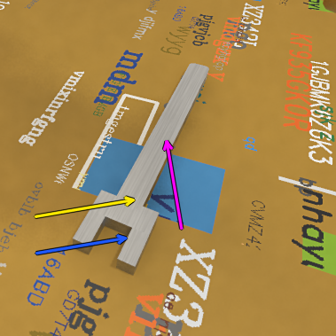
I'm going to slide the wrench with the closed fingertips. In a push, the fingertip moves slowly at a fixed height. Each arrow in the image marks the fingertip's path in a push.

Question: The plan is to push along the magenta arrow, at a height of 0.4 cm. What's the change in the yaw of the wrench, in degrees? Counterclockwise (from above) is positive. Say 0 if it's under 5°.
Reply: 0
